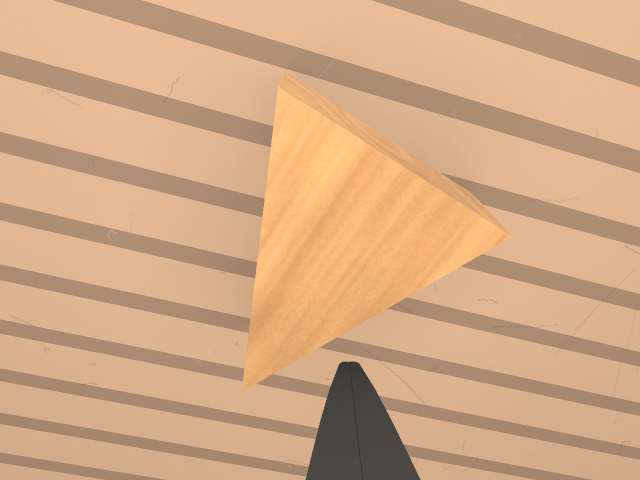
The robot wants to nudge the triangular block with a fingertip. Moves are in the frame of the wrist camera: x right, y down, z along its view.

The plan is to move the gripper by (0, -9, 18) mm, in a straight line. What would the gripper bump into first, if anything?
The table

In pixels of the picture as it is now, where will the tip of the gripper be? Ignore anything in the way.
(343, 323)
